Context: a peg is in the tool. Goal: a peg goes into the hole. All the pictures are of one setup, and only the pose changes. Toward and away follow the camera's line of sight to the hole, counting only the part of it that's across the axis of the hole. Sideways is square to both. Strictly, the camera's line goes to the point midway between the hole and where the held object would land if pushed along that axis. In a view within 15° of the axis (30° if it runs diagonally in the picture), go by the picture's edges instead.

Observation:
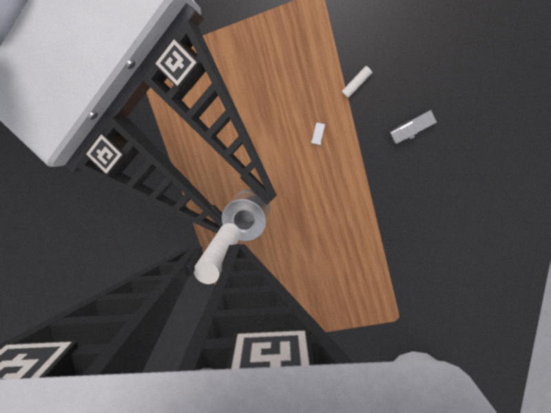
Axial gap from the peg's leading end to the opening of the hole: 9.6 mm

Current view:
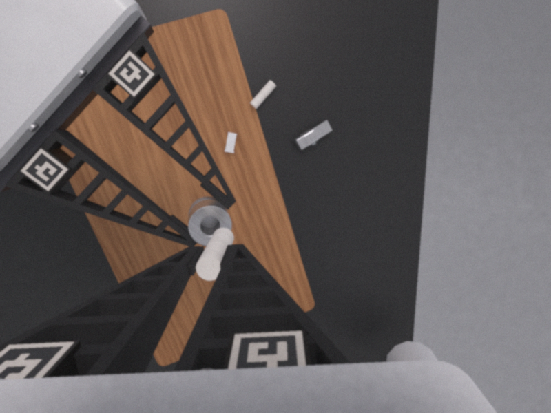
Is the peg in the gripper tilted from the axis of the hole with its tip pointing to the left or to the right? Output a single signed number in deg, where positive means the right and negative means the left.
13.8
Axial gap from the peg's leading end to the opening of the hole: 17.0 mm
